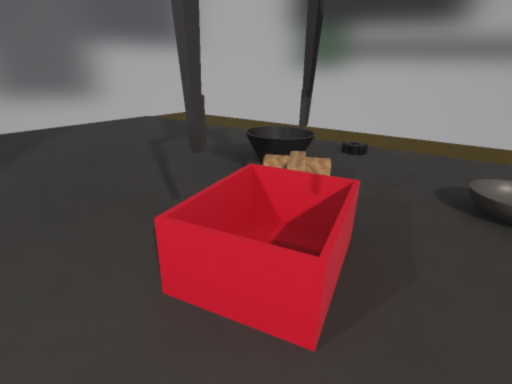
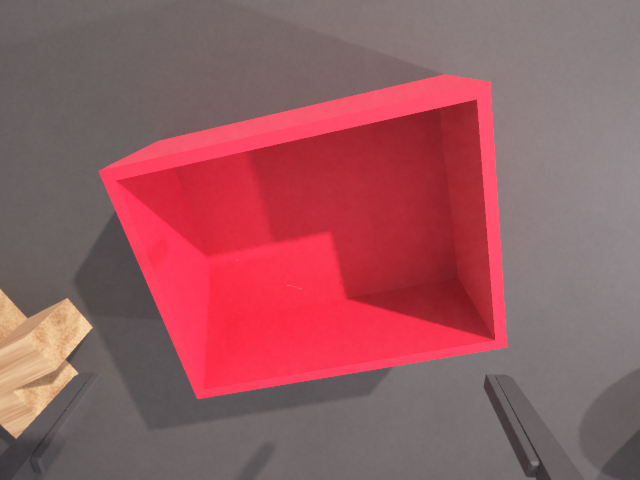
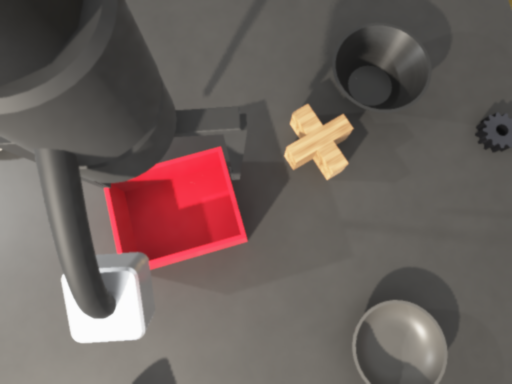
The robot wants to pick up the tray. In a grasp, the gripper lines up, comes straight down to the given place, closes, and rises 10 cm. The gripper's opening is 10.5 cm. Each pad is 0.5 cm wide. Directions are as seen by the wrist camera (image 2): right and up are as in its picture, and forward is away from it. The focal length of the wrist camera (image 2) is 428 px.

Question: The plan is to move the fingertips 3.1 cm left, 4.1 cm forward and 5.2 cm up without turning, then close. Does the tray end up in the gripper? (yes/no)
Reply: yes
